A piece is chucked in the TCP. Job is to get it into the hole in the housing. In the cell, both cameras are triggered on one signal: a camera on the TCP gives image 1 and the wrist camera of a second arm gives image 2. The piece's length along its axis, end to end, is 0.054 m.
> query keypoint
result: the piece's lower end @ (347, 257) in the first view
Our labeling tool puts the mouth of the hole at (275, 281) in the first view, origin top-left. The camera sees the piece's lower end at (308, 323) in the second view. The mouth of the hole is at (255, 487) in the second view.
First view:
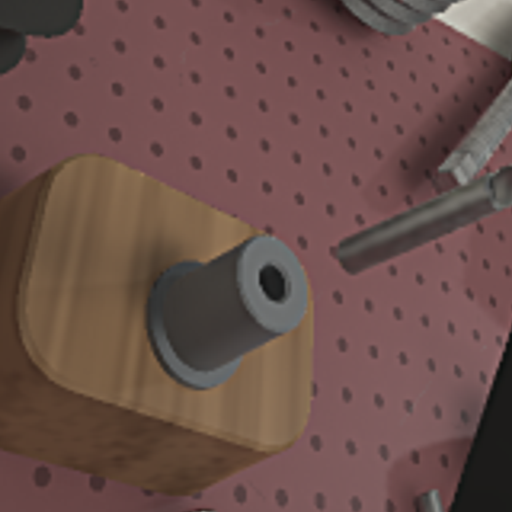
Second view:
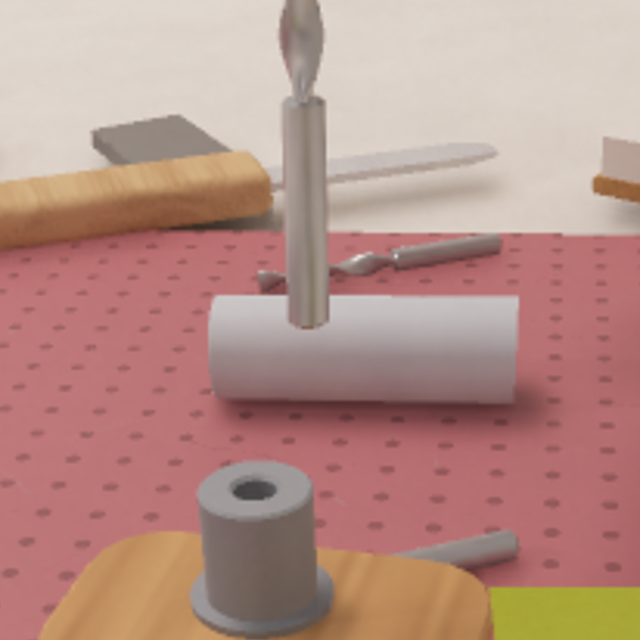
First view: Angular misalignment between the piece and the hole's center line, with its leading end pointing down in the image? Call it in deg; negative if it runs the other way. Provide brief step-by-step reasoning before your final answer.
Leading end at (347, 257)
20 mm back along its center line: (470, 202)
If it were straight, that would be at (469, 191)
The difference has a component of 10.4 px down in the image
At about 8.37 px/mm, that's 10.4 / 8.37 = 1.2 mm
Its back end leans asin(1.2 / 20) = 3° that way, so its leading end points up in the image
=> -3

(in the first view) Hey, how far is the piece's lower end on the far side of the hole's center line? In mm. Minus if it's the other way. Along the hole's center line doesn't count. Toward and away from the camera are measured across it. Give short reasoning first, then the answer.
The first view: leading end at (347, 257), hole at (275, 281)
The second view: leading end at (308, 323), hole at (255, 487)
Let g be the gap along the axis, d the offset away from the first view's camera, and s the offset downward in the first view
s ≈ 1.8 mm
In the first view it looks 9.0 mm out along the axis: 0.78 g + 0.63 d = 9.0
In the second view it looks 7.2 mm across the axis (right is positive): -0.95 d - 0.31 s = 7.2
Solving: g = 18.1 mm, d = -8.2 mm
=> -8.2

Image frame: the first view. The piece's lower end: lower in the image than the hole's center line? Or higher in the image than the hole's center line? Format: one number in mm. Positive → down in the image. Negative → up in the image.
1.8
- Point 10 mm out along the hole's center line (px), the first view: (328, 251)
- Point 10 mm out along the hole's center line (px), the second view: (250, 410)
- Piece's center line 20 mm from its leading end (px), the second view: (304, 140)
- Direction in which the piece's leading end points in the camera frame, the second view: [0.04, 0.85, 0.52]
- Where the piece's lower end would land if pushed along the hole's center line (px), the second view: (314, 465)
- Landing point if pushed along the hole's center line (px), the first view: (243, 313)

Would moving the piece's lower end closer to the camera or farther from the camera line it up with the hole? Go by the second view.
Closer

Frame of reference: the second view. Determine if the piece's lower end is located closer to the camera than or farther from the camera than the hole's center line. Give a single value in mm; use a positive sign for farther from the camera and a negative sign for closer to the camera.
4.4
